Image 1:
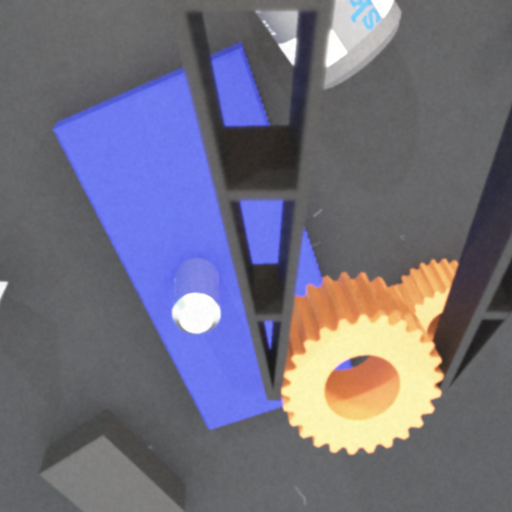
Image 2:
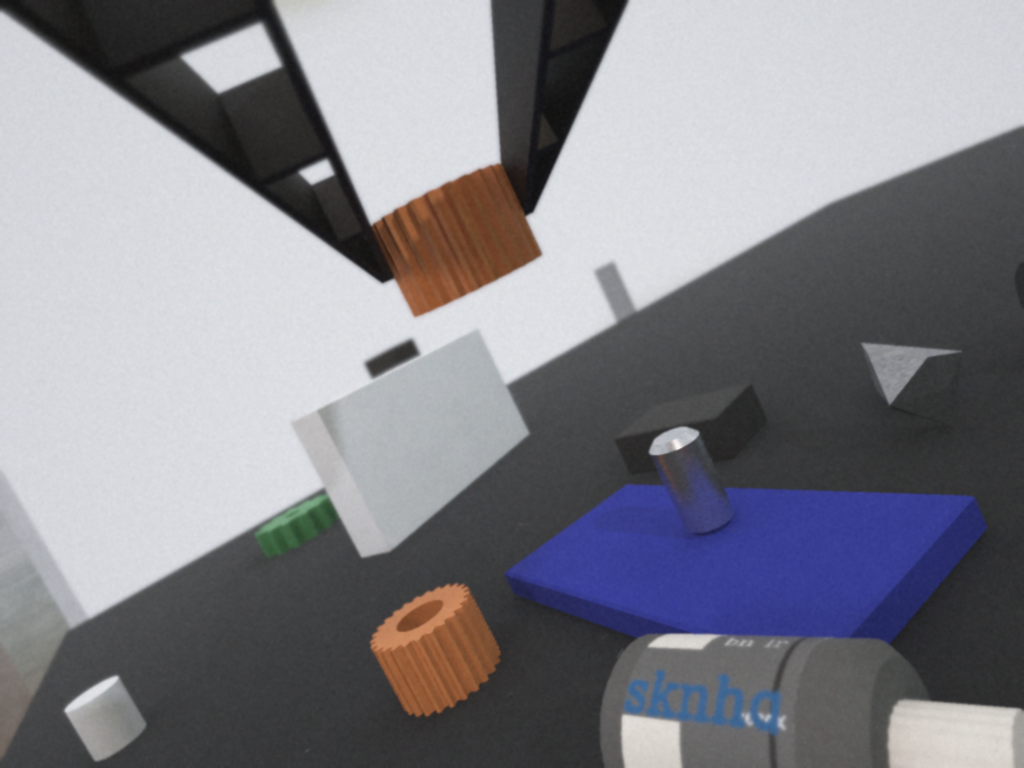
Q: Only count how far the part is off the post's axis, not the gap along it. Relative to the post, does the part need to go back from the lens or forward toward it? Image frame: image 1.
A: Back from the lens, 21.9 mm.
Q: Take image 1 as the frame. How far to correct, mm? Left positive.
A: 34.3 mm
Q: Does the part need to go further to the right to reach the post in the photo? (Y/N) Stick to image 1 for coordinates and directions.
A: N
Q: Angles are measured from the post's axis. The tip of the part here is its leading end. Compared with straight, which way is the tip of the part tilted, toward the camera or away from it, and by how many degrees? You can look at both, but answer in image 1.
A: Away from the camera, 5°
